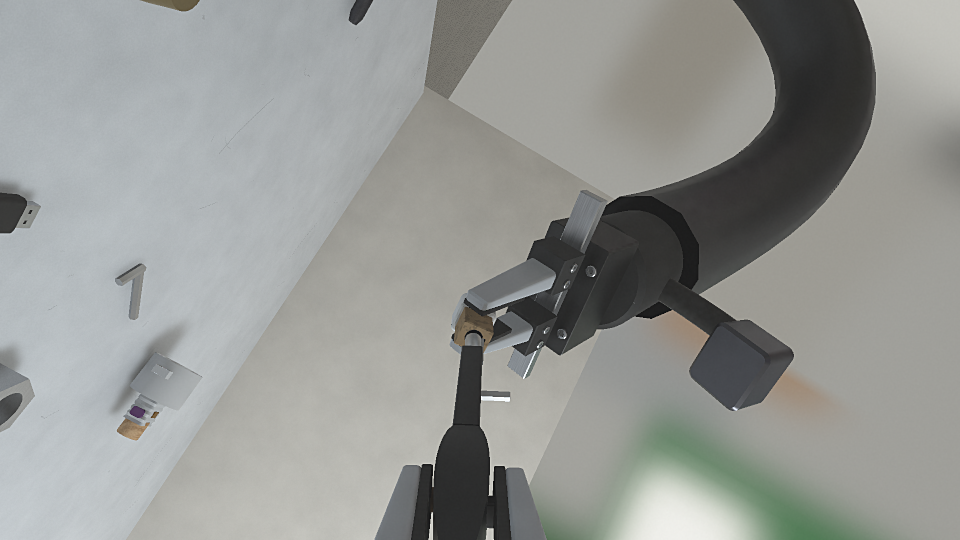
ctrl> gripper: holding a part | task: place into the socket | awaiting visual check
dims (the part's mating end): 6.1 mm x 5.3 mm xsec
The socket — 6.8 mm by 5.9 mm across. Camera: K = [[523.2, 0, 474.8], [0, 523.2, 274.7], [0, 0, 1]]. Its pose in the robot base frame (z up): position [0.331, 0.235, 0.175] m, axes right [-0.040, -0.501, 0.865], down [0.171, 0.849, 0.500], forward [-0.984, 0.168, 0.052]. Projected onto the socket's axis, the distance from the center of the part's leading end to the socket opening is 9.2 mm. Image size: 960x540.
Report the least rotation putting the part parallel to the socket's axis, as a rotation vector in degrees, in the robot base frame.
[0, -1, -2]

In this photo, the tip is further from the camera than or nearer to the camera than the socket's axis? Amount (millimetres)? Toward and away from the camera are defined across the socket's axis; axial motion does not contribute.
Nearer, 3.7 mm

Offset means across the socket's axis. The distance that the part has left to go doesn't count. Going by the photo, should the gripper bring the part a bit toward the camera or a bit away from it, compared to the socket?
A bit away from the camera, 3.7 mm.

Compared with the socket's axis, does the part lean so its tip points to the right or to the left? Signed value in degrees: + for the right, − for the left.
2

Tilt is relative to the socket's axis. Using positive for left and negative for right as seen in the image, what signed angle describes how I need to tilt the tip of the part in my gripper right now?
2°

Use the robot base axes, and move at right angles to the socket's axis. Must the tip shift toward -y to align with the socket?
No

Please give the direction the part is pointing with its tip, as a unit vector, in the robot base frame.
[-0.99, -0.14, -0.09]

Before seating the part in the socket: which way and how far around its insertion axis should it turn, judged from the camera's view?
clockwise 23°

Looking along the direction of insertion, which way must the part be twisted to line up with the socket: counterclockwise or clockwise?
clockwise

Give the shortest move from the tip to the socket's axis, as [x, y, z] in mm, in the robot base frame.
[-0.5, 3.1, 2.0]

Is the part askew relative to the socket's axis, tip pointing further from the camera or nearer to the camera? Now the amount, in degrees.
Nearer, 1°

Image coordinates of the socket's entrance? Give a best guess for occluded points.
[473, 338]

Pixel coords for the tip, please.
[473, 339]

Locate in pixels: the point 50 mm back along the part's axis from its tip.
[466, 434]

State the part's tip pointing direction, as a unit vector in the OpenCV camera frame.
[0.03, -0.33, 0.94]

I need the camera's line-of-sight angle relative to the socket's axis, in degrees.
25°

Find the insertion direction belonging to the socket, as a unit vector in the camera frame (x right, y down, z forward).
[0.00, -0.31, 0.95]

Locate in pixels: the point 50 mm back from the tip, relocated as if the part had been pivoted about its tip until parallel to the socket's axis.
[473, 431]

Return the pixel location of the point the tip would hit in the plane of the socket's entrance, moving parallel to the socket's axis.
[473, 328]
